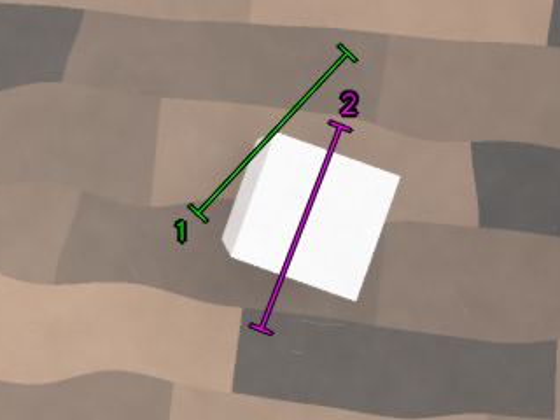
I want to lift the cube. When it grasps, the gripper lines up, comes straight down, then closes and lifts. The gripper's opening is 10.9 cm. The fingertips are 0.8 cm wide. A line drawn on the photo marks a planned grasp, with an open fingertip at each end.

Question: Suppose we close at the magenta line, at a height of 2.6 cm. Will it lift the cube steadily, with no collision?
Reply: Yes.
